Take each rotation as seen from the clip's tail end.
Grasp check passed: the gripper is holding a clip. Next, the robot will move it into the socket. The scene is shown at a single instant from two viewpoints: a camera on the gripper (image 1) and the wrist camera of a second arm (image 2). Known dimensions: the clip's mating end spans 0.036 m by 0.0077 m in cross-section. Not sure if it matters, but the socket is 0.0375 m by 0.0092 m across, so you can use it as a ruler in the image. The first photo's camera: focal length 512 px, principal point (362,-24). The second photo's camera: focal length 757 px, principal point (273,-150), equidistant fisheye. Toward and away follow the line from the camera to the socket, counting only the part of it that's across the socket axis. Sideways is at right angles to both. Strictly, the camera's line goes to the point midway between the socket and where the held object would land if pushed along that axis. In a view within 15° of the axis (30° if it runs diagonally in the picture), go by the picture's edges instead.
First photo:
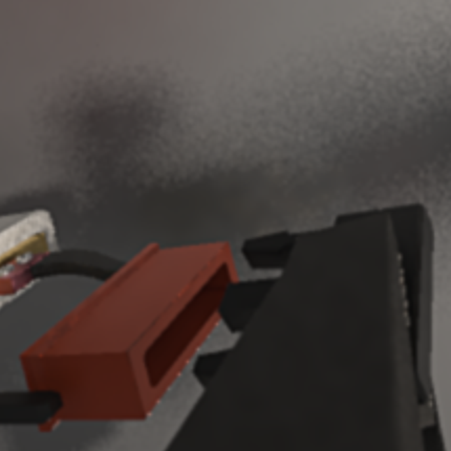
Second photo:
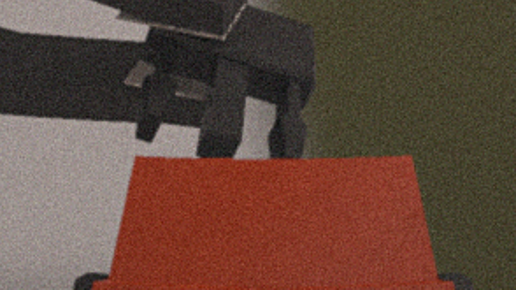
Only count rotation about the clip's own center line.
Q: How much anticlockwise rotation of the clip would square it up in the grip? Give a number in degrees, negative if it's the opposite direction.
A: -21
